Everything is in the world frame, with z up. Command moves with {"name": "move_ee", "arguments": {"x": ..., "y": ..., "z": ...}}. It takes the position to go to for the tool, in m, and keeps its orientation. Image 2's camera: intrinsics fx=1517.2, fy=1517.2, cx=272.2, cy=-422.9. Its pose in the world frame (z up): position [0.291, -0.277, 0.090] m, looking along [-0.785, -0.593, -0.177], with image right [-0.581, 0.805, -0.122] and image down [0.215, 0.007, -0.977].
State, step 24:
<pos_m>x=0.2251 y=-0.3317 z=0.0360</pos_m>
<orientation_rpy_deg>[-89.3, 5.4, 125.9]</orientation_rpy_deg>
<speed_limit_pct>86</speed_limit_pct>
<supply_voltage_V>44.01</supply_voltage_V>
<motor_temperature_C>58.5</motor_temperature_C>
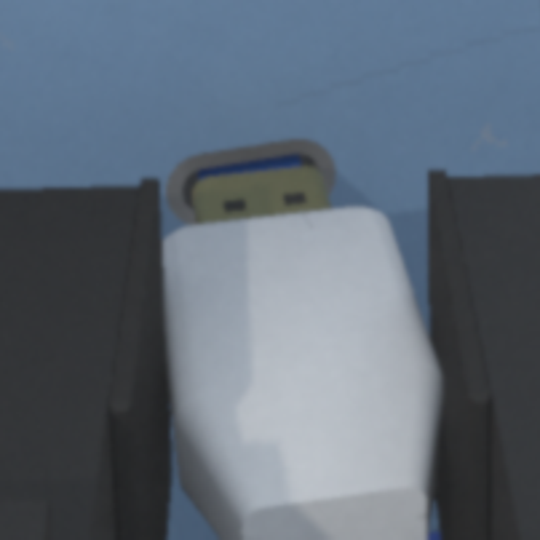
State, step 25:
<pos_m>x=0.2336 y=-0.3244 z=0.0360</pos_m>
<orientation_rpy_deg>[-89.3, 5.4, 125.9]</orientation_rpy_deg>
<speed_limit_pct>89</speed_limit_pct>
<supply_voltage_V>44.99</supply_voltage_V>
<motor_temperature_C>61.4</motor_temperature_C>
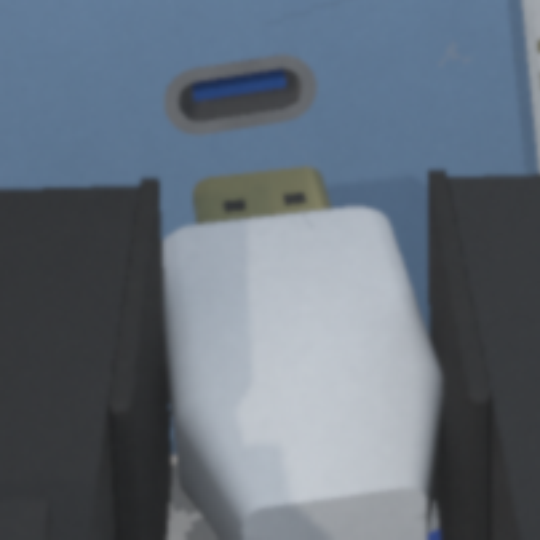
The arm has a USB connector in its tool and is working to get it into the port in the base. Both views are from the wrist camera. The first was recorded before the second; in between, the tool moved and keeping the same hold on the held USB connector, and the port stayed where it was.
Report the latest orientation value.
[-89.3, 5.4, 125.9]

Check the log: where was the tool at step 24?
x=0.2251 y=-0.3317 z=0.0360

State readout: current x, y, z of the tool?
x=0.2336 y=-0.3244 z=0.0360
